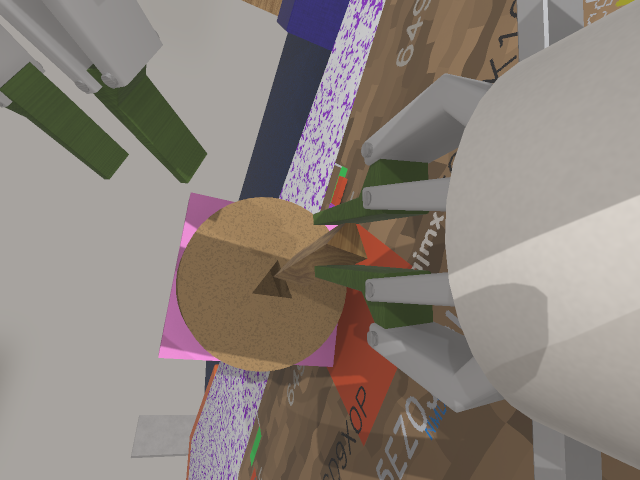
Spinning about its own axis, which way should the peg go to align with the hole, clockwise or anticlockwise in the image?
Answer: It should go anticlockwise.
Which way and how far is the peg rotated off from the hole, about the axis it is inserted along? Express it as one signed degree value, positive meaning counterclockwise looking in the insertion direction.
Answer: -8°
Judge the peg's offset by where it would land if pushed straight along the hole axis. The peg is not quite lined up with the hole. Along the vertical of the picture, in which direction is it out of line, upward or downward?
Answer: Upward
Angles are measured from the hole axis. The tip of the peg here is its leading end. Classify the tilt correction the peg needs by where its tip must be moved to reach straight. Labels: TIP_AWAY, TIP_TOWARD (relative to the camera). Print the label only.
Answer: TIP_AWAY
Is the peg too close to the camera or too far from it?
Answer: Too far
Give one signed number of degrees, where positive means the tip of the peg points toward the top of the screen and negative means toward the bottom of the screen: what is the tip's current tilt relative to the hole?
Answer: -9
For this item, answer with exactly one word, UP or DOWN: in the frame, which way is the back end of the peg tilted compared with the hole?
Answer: UP
